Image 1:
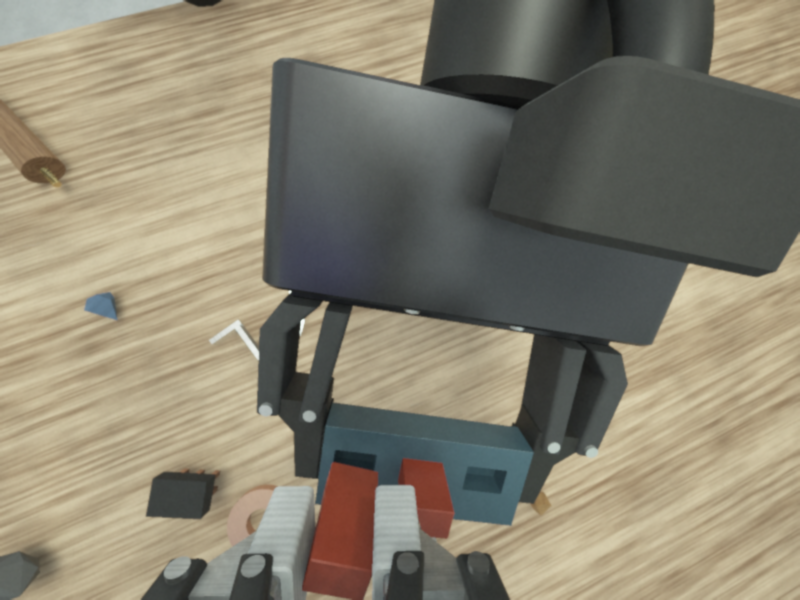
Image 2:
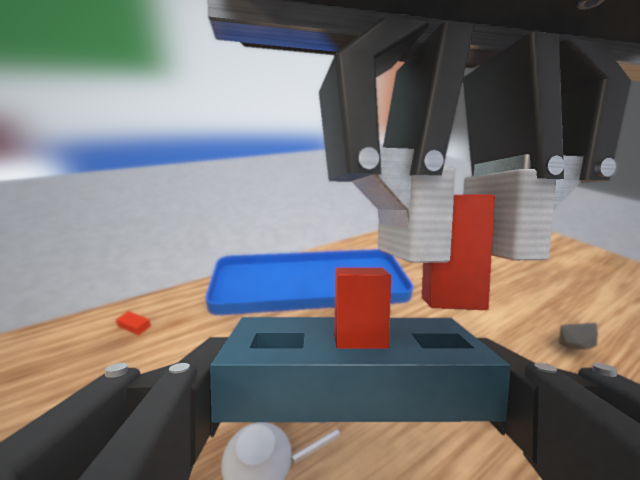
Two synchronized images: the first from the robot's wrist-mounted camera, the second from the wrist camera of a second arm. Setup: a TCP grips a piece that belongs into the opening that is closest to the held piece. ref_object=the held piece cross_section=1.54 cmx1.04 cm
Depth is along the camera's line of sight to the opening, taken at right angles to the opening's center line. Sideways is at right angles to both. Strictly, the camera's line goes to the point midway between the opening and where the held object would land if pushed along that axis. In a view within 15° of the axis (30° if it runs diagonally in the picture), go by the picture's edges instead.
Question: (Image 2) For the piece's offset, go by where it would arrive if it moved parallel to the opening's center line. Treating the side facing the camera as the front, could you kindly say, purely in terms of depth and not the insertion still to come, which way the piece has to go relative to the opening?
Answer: Toward the back

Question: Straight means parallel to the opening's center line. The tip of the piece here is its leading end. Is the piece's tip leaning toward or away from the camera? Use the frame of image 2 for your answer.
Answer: It's leaning toward the camera.

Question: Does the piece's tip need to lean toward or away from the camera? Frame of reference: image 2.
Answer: It needs to lean away from the camera.

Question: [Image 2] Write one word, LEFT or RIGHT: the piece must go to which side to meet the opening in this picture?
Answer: LEFT
